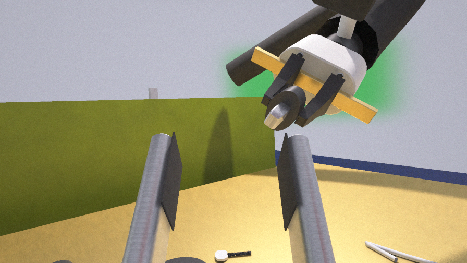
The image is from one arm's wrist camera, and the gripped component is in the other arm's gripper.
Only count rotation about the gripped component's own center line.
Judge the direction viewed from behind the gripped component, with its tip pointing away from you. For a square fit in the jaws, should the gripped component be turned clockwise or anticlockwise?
Clockwise
